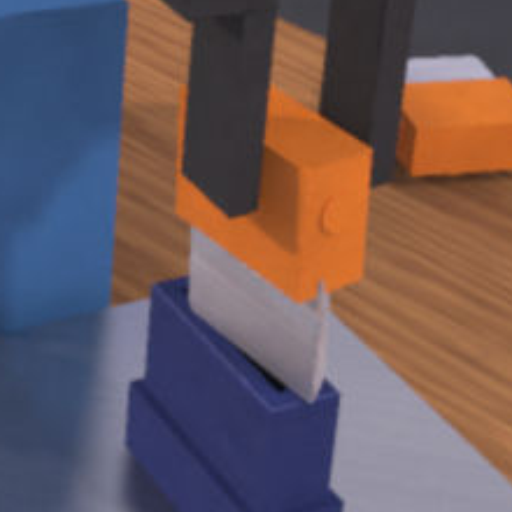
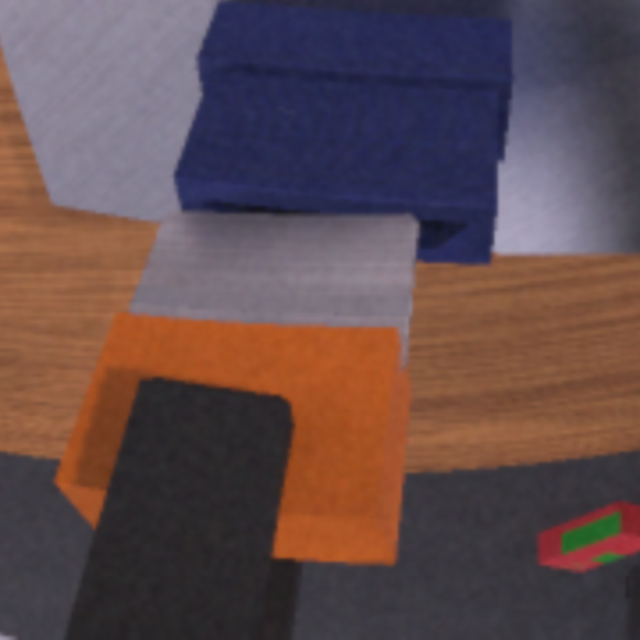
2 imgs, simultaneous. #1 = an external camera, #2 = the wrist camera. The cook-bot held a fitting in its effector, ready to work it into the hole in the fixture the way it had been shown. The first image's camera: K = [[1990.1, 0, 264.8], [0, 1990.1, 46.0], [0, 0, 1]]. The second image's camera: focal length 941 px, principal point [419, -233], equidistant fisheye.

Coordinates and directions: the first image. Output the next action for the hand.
Tilt the fitting's back end 2 degrees right, pivoting on its leading end. Twist it 8 degrees clockwise, as seen from its back end. Shift the fitting 3 mm left and 4 mm farther from the camera. Then push it straight in.

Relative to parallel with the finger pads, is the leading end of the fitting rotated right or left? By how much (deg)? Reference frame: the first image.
3 degrees right
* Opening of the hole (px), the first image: [242, 335]
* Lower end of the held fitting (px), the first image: [261, 349]
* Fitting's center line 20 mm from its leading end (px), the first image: [266, 249]
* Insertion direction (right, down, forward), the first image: [-0.09, 0.90, 0.42]
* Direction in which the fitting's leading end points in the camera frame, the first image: [-0.04, 0.89, 0.45]
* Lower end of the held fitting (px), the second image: [292, 228]
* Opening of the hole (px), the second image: [334, 228]
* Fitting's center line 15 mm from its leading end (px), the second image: [272, 316]
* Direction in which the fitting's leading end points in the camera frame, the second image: [0.06, -0.35, 0.93]
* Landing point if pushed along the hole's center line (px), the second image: [292, 226]
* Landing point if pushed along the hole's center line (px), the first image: [261, 351]
